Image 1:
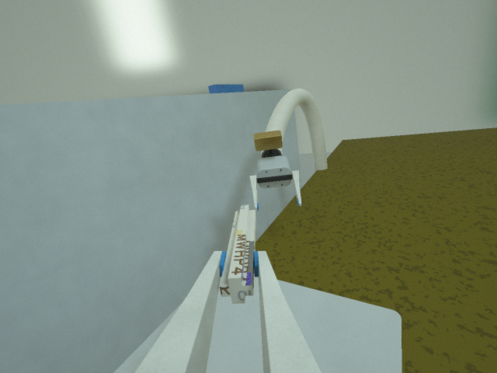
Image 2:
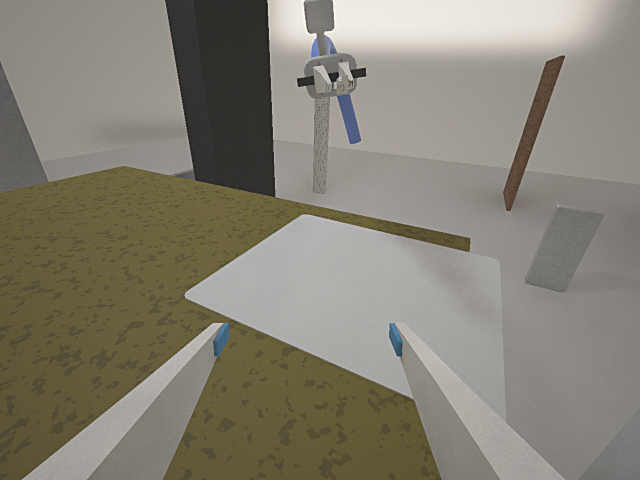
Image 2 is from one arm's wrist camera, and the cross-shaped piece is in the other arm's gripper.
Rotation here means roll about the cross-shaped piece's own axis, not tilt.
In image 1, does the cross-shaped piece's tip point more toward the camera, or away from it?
away

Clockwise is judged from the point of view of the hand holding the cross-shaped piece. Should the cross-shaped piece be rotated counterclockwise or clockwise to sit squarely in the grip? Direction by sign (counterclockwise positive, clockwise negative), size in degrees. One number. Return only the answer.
-6

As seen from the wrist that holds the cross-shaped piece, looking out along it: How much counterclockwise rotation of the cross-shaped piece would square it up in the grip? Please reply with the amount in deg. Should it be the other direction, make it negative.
-6
